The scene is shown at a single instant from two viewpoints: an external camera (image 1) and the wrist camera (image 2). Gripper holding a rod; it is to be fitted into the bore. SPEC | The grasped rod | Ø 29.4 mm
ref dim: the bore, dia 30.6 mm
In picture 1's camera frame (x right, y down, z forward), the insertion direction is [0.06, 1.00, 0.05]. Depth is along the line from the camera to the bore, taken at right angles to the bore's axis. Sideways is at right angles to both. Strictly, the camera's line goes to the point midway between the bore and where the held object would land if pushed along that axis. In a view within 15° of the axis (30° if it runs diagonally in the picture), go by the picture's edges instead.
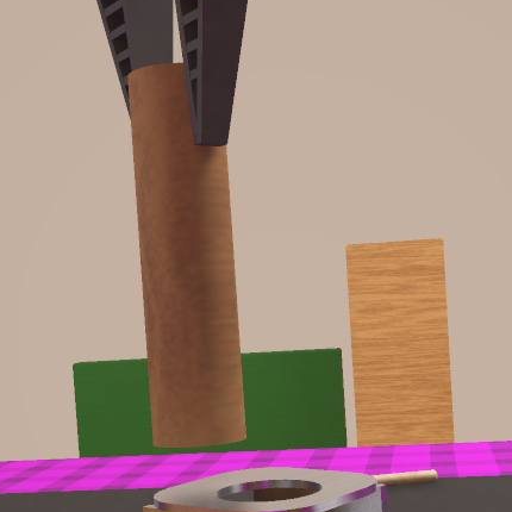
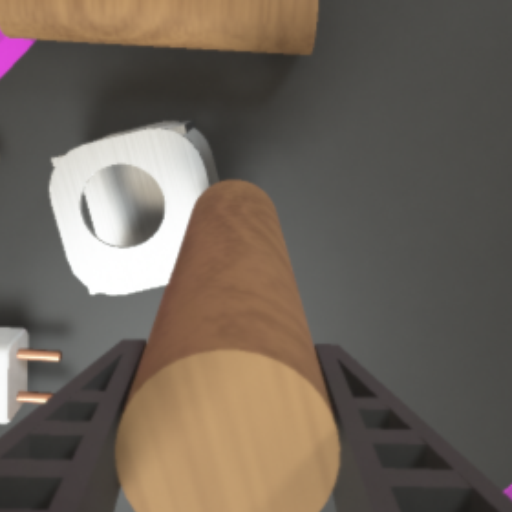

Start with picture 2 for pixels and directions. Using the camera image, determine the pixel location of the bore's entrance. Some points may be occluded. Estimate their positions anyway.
(122, 206)
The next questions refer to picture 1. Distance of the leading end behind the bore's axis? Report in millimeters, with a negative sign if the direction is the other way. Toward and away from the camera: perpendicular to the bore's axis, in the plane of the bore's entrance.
+34.5
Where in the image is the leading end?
(200, 441)
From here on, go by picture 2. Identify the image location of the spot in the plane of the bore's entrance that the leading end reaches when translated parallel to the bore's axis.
(234, 215)
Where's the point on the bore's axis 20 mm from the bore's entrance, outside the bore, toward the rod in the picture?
(108, 220)
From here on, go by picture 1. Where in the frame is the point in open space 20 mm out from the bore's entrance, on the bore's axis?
(264, 420)
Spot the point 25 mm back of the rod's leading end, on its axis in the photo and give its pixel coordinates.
(194, 362)
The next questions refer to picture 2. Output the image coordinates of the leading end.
(233, 223)
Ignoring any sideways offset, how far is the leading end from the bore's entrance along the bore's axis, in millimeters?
10.3 mm
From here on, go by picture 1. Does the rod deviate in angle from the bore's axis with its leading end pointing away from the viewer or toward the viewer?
Toward
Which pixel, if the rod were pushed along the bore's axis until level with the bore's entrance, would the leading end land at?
(202, 473)
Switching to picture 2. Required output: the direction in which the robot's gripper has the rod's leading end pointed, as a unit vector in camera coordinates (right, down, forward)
[0.00, -0.14, 0.99]
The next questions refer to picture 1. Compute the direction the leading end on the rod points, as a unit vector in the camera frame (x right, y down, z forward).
[0.07, 1.00, 0.02]
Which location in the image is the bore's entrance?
(268, 490)
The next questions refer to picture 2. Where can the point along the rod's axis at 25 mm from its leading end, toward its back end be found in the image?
(233, 245)
